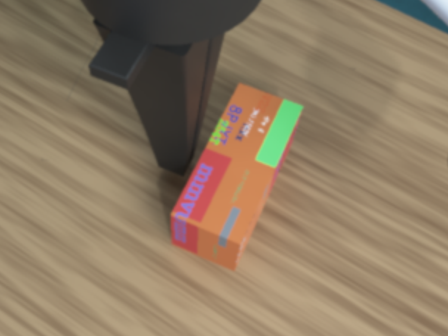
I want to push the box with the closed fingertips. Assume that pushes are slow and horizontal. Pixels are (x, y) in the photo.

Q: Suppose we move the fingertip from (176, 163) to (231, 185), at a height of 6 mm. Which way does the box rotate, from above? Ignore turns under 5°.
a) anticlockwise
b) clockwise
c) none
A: c
